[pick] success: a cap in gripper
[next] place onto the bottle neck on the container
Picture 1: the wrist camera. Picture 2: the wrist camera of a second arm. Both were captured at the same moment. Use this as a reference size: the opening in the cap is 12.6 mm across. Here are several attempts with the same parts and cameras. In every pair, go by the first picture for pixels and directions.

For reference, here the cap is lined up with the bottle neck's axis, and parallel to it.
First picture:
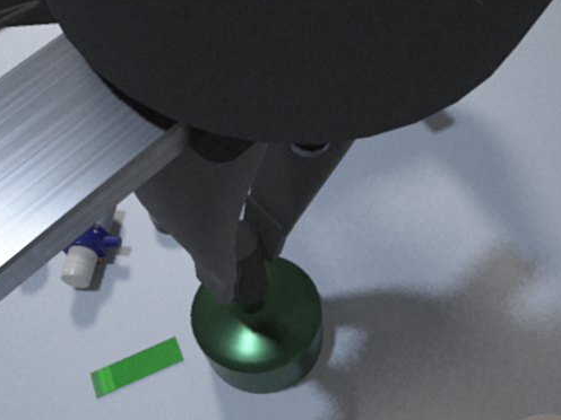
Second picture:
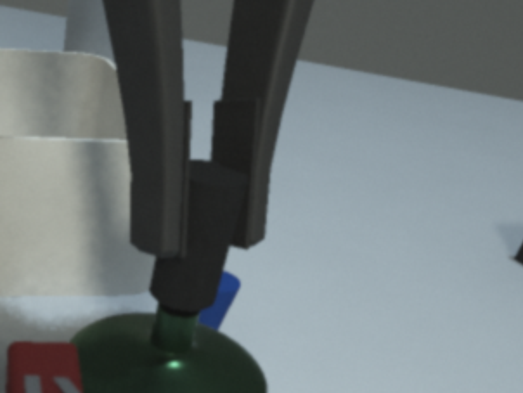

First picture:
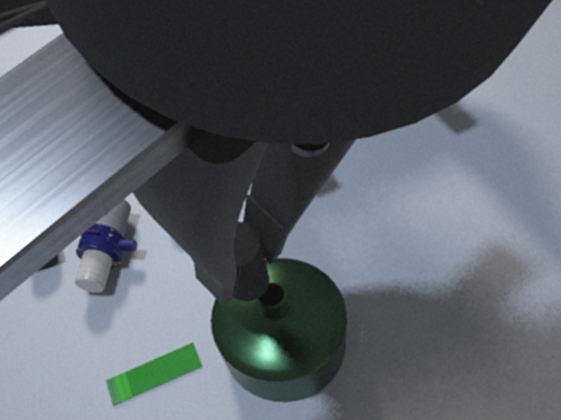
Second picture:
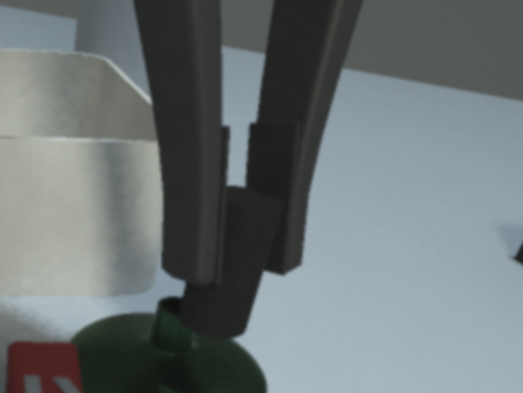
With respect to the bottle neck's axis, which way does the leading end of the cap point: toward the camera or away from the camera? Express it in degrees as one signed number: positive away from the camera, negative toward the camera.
6
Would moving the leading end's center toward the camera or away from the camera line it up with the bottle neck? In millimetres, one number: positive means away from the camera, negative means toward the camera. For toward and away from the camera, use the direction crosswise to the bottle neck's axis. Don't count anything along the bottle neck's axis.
-8.0
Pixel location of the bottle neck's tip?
(272, 294)
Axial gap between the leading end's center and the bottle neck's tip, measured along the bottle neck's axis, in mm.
1.0 mm

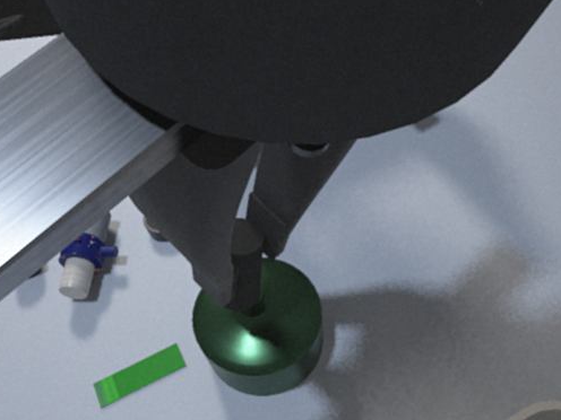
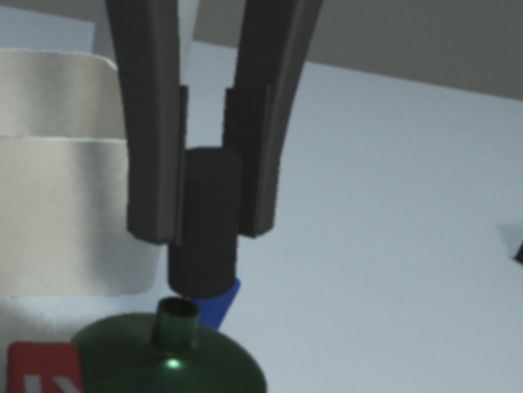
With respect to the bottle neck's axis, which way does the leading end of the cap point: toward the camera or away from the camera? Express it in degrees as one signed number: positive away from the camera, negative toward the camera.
-7
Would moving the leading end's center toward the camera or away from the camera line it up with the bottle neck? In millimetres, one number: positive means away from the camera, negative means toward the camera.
2.3
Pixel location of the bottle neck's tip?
(249, 292)
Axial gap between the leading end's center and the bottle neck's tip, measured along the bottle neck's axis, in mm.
6.9 mm
